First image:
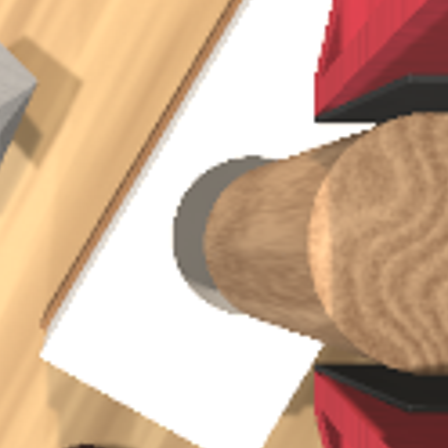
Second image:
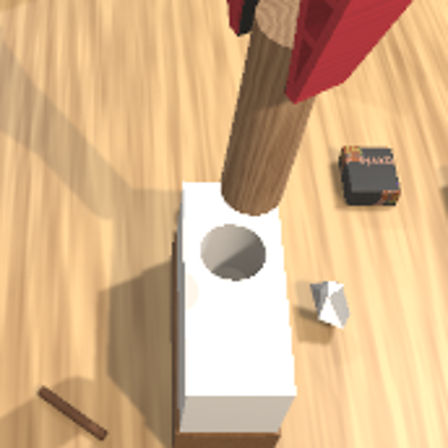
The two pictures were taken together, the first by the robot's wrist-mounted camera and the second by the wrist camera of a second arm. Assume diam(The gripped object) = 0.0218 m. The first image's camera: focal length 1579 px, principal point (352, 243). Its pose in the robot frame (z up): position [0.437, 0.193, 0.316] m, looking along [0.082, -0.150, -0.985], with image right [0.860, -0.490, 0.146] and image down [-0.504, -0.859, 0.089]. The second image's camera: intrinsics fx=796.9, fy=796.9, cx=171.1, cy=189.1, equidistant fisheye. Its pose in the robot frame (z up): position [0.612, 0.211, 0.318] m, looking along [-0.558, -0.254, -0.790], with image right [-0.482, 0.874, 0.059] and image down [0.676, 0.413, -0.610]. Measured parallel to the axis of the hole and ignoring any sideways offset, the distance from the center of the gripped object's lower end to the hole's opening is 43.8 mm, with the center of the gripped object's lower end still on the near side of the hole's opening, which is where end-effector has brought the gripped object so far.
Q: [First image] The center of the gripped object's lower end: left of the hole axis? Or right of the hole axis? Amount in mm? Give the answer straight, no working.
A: 0.7 mm right
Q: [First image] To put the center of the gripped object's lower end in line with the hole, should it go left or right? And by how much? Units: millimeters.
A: 0.7 mm left
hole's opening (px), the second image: (233, 251)
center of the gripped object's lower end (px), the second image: (251, 188)
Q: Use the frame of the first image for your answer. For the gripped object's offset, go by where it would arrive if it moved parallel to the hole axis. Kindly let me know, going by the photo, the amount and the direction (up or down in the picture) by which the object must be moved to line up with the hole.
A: Down, 2.7 mm
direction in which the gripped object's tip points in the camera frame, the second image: [-0.06, 0.53, 0.85]
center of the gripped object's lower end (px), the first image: (285, 243)
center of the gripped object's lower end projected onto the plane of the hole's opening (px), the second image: (235, 257)
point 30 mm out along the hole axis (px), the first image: (270, 254)
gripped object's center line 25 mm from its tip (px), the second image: (262, 146)
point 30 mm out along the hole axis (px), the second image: (243, 205)
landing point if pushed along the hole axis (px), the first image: (257, 219)
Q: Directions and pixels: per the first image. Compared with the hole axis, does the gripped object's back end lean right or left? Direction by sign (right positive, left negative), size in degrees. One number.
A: 3
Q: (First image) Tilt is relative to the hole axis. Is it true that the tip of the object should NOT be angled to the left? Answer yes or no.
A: yes
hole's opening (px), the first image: (252, 236)
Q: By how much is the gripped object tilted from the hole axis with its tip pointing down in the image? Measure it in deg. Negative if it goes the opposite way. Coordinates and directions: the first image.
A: 5
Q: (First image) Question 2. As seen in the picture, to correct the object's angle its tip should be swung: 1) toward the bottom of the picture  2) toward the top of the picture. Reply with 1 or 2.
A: 2
